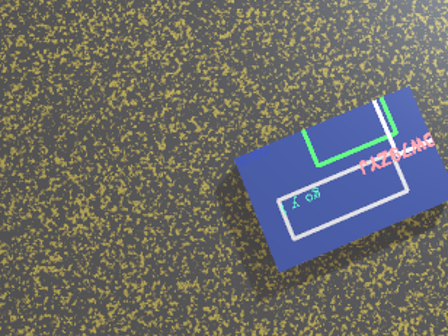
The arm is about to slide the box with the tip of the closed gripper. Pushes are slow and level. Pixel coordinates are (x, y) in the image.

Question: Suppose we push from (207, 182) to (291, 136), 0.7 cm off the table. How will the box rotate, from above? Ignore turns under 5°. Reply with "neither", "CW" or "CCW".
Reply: CW

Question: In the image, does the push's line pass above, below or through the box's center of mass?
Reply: Above it

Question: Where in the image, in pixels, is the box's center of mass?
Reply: (345, 178)
